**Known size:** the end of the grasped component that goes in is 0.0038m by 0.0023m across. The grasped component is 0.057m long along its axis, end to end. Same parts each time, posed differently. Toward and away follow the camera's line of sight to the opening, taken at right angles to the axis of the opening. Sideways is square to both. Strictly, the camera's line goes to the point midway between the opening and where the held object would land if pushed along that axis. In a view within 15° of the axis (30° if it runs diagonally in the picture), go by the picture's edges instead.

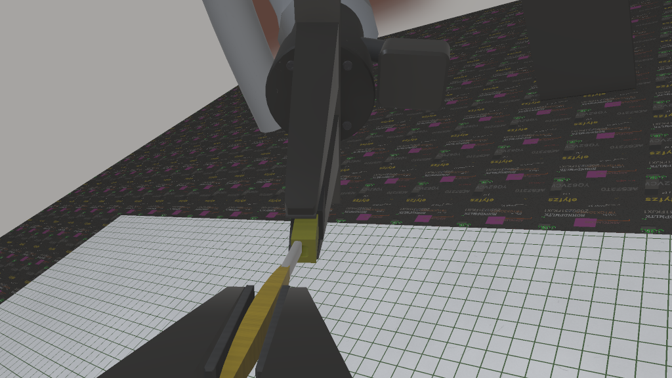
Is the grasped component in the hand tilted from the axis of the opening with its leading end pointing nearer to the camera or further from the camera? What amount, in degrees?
12° further
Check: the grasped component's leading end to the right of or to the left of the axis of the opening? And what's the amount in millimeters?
1.8 mm left
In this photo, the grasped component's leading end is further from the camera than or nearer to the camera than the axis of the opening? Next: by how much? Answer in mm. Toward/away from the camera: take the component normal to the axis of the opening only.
9.7 mm nearer
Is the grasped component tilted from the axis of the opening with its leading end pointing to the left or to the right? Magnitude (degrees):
8° right
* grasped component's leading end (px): (297, 247)
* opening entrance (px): (303, 251)
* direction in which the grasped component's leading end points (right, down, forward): [0.13, -0.26, 0.96]

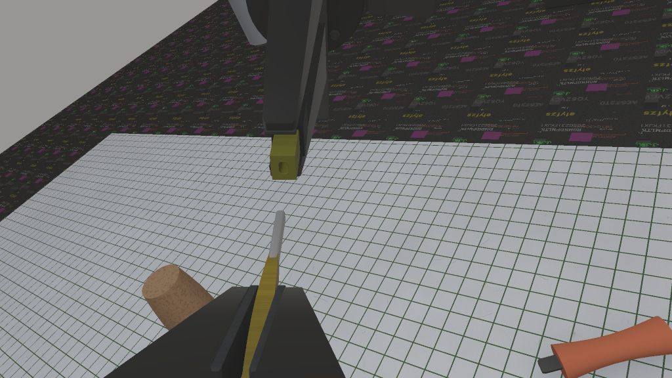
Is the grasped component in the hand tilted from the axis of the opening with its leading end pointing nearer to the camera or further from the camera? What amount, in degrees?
0°
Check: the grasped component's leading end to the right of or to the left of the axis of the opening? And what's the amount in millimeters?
1.4 mm right
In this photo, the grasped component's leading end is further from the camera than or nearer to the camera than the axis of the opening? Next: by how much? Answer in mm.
0.5 mm nearer
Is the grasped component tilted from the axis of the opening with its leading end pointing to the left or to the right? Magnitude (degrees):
0°
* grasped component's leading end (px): (280, 215)
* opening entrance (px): (283, 168)
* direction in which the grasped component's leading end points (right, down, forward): [0.02, -0.63, 0.77]

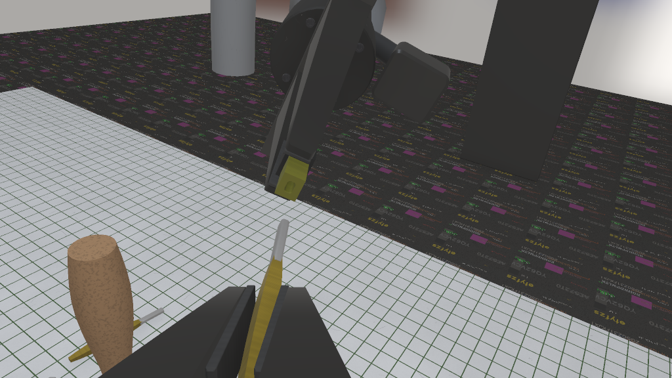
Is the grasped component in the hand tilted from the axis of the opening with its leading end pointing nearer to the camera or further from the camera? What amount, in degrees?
2° nearer
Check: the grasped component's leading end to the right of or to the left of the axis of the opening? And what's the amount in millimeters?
0.9 mm right
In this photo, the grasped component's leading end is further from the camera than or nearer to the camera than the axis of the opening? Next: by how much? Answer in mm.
5.8 mm nearer
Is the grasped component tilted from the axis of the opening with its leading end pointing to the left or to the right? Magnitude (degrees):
1° left
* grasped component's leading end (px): (283, 224)
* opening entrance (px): (289, 187)
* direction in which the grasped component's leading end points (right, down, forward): [0.03, -0.53, 0.85]

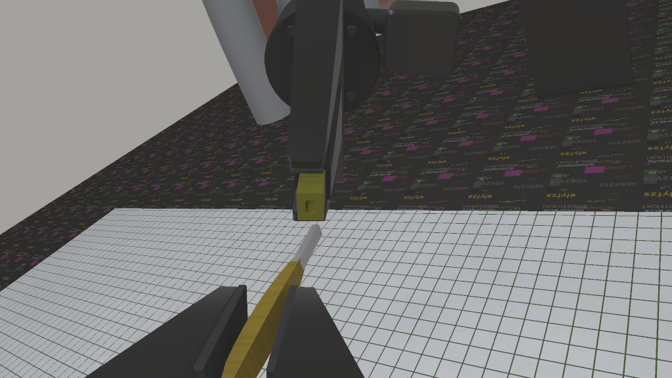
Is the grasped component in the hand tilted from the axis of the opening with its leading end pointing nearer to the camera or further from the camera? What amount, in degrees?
2° nearer
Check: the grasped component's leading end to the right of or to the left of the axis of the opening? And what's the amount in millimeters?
2.5 mm right
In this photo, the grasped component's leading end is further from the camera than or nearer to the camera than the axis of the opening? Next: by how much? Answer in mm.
2.2 mm further
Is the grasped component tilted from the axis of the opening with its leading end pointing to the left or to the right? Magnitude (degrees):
15° right
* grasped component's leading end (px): (317, 229)
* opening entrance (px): (310, 207)
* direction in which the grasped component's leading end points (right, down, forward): [0.27, -0.47, 0.84]

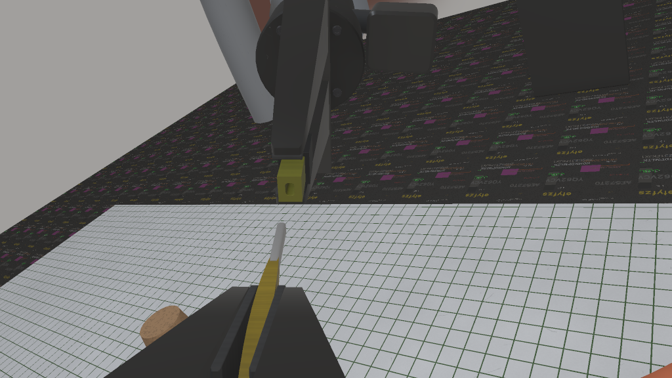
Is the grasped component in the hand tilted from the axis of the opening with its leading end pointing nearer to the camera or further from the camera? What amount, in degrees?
0°
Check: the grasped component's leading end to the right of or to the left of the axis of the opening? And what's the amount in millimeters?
0.0 mm
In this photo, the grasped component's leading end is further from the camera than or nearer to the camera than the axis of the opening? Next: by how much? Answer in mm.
0.0 mm
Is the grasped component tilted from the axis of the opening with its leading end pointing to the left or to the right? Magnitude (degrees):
0°
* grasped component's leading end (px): (281, 228)
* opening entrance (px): (289, 189)
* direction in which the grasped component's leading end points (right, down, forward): [0.02, -0.48, 0.88]

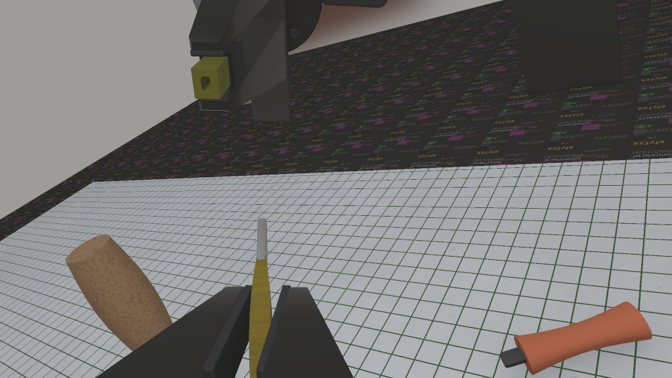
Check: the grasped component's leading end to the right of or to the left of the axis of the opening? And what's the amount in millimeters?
30.4 mm right
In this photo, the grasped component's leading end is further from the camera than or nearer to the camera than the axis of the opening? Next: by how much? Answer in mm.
16.4 mm further
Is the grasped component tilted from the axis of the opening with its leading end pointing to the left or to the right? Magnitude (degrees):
9° left
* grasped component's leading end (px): (262, 223)
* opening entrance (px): (205, 83)
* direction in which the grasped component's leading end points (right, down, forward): [-0.12, -0.54, 0.83]

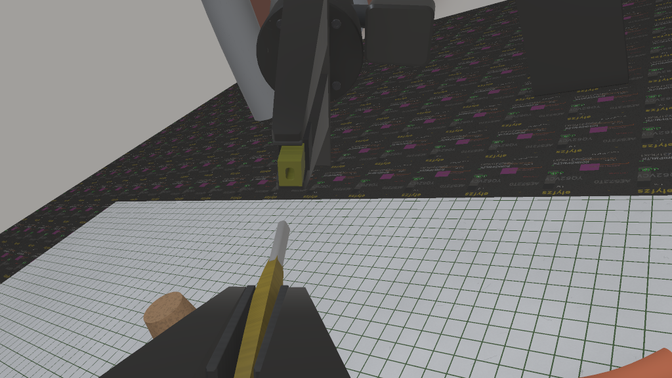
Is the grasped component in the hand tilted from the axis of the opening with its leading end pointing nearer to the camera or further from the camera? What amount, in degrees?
2° nearer
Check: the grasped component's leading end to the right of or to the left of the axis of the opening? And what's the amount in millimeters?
1.5 mm right
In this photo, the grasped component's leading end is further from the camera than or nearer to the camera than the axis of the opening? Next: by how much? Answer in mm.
1.1 mm further
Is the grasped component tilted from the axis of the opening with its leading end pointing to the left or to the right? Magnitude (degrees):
1° right
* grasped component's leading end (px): (284, 226)
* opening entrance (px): (289, 173)
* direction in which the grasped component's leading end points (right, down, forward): [0.04, -0.51, 0.86]

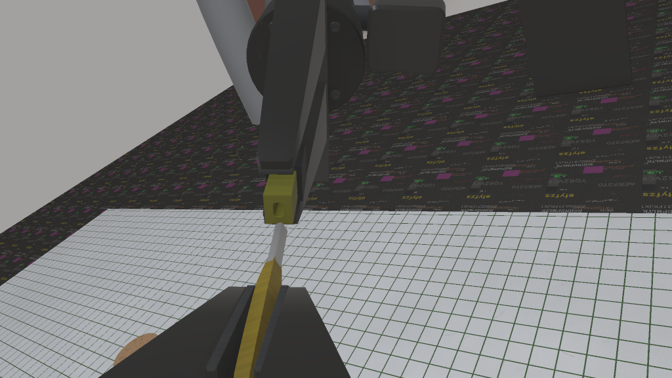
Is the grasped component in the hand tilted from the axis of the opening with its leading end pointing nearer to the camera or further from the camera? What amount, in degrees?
0°
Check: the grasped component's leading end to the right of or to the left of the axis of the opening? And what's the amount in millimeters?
1.9 mm right
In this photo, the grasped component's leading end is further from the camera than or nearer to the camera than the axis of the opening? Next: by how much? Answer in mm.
4.9 mm further
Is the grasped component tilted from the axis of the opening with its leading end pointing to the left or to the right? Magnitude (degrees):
0°
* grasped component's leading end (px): (281, 228)
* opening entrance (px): (278, 209)
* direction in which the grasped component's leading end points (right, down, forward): [0.02, -0.48, 0.88]
